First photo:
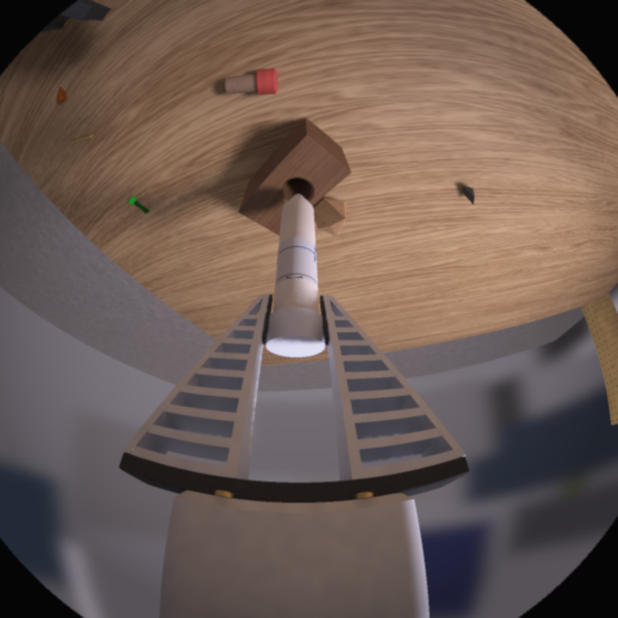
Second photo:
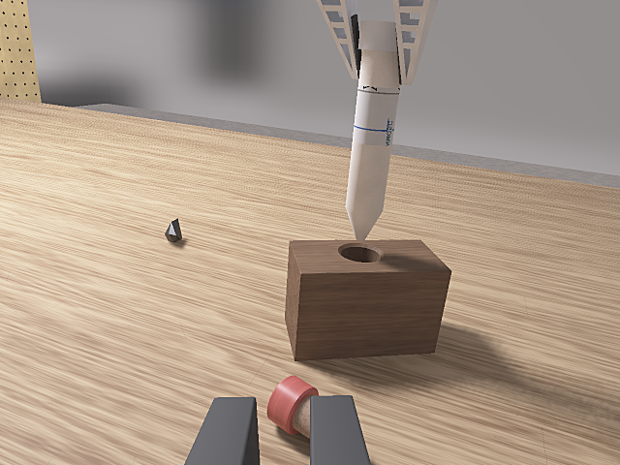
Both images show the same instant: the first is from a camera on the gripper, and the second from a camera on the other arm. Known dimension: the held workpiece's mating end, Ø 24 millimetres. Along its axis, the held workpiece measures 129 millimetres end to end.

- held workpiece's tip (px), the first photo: [298, 196]
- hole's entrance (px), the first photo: [296, 192]
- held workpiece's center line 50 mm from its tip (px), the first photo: [297, 235]
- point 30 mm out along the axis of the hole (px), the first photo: [296, 211]
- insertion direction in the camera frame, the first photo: [0.00, -0.86, 0.52]
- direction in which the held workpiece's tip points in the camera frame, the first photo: [0.00, -0.86, 0.52]
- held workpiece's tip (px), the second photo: [360, 239]
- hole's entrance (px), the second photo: [360, 252]
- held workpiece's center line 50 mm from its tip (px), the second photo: [369, 164]
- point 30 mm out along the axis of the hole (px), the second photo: [366, 209]
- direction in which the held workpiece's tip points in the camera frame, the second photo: [-0.07, 0.92, 0.38]
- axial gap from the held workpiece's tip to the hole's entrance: 9.2 mm
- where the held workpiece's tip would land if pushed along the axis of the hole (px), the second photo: [358, 251]
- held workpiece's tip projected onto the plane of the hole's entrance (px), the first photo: [298, 191]
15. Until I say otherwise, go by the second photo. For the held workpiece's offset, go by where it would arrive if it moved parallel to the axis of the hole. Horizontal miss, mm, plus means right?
-1.4 mm
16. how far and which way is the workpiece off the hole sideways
1.4 mm left
